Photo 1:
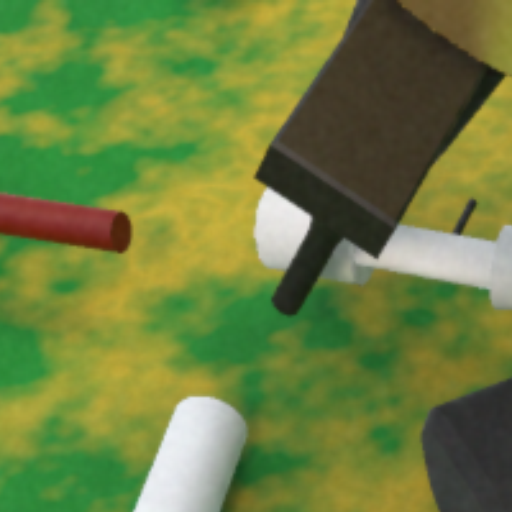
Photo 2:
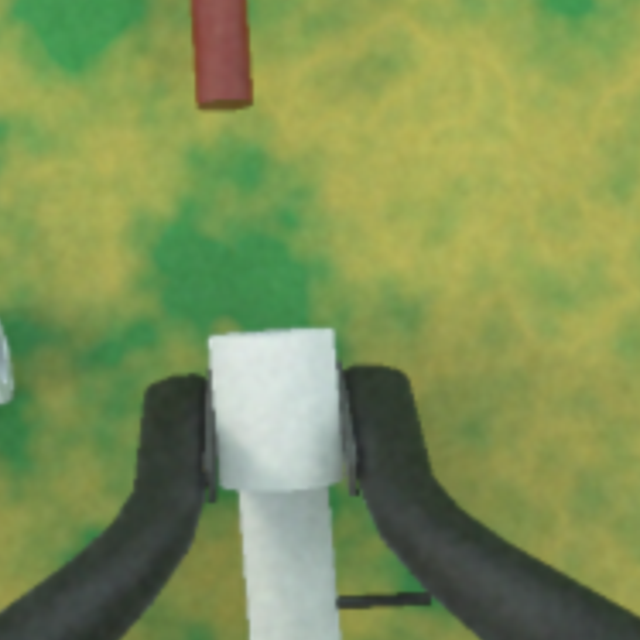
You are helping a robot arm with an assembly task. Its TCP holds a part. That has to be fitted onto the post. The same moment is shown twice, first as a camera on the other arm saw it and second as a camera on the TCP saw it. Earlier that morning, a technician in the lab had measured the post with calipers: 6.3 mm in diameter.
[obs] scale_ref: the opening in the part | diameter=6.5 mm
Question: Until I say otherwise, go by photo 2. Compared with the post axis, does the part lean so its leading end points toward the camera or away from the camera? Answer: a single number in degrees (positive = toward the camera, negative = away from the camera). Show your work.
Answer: If it were straight, the part would be seen about 89° from end-on
It's seen about 92° from end-on
Its back end leans 92 - 89 = 3° away from the camera, so its leading end points toward the camera
Final answer: 3
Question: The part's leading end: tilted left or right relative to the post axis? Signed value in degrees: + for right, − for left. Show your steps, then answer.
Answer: Leading end at [270, 332]
20 mm back along its center line: [286, 527]
If it were straight, that would be at [283, 528]
The difference has a component of 3.2 px right
At about 9.8 px/mm, that's 3.2 / 9.8 = 0.3 mm
Its back end leans asin(0.3 / 20) = 1° that way, so its leading end points left
Final answer: -1
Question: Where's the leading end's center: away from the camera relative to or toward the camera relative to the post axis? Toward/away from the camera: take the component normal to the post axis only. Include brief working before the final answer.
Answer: Photo 2: leading end at [270, 332], post at [225, 105]
Photo 1: leading end at [271, 225], post at [121, 232]
Let g be the gap along the axis, d the offset away from photo 2's camera, and s the offset to the right in photo 2
s ≈ 3.3 mm
In photo 2 it looks 23.6 mm out along the axis: 0.98 g + 0.22 d = 23.6
In photo 1 it looks -4.5 mm across the axis (down is positive): 0.77 d - 0.63 s = -4.5
Solving: g = 24.8 mm, d = -3.1 mm
Final answer: Toward
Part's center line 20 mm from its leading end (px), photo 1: [395, 247]
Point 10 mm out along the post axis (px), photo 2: [230, 196]
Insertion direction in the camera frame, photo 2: [-0.06, -0.99, 0.10]
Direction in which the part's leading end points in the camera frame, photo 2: [-0.08, -1.00, 0.05]
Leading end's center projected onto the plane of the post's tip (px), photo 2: [255, 96]
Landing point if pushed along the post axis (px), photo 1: [124, 202]
